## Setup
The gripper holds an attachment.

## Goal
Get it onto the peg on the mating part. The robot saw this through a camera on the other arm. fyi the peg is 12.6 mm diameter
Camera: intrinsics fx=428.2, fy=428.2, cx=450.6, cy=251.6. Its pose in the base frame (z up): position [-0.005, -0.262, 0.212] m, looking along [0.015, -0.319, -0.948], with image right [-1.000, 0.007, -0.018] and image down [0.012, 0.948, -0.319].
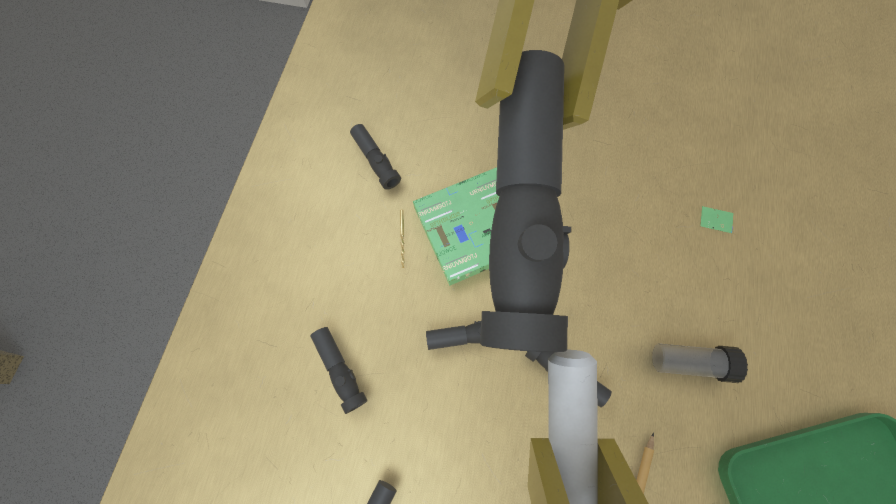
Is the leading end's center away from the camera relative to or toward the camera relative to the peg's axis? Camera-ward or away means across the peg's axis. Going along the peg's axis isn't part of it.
toward

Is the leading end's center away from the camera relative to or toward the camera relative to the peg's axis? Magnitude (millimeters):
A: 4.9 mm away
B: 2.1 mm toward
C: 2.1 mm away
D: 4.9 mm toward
D

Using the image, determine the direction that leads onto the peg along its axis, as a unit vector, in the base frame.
[0.00, 0.94, -0.35]

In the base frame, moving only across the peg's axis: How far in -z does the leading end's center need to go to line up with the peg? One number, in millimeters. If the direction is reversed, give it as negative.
2.1

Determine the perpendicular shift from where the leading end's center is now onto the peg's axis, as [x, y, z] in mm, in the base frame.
[-13.4, -0.8, -2.1]

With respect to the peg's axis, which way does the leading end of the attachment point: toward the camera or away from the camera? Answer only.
toward

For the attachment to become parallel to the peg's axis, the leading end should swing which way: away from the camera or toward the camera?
away

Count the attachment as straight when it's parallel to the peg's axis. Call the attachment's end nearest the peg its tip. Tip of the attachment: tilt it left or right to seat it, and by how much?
Right by 2°

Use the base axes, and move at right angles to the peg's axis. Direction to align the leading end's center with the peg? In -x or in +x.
-x
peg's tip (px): (572, 354)
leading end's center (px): (522, 347)
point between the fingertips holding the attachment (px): (529, 115)
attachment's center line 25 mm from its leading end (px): (526, 253)
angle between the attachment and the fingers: 15 degrees
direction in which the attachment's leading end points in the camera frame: [-0.06, 0.99, -0.14]
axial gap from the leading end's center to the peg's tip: 2.4 mm
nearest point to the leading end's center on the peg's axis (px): (572, 345)
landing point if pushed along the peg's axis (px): (523, 356)
